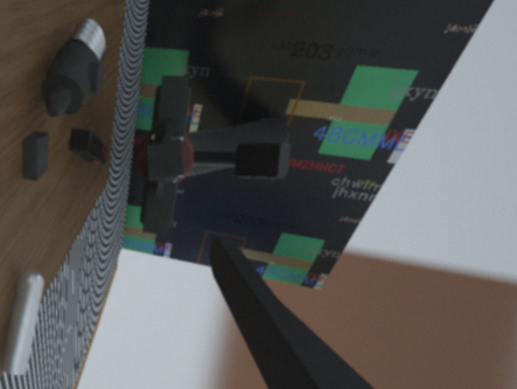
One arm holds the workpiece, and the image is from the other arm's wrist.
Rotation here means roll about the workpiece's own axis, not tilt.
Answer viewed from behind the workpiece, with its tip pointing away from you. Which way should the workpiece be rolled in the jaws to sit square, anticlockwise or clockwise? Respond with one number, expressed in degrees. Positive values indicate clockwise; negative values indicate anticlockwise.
-12
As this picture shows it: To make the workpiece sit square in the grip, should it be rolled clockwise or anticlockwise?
clockwise
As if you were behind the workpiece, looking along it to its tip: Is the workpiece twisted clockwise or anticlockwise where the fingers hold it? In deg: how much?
clockwise, 12 deg
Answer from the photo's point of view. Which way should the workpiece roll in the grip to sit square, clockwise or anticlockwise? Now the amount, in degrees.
clockwise, 12 deg
